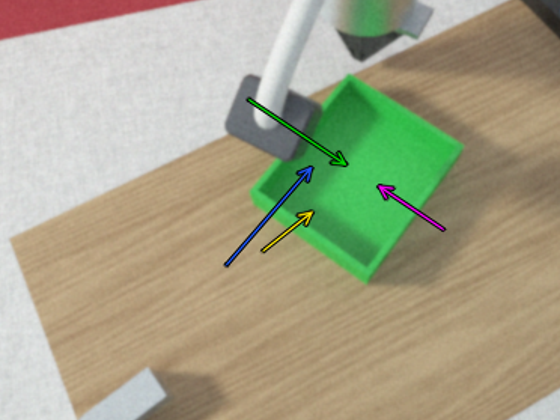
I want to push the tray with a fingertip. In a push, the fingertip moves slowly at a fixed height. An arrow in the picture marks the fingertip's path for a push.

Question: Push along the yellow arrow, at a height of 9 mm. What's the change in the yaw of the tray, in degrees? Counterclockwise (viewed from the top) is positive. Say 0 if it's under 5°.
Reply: 0
